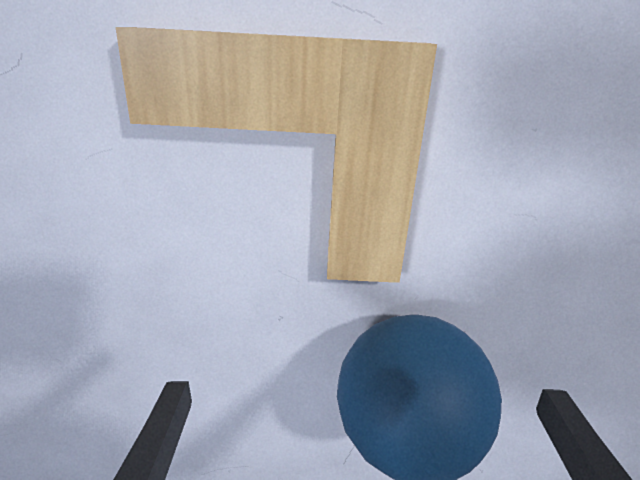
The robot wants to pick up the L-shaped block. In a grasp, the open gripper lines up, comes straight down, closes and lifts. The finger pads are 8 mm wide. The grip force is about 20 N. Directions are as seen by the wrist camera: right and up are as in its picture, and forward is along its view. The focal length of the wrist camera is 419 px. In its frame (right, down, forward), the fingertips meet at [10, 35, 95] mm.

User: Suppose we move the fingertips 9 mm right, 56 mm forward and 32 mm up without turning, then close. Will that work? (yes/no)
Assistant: no
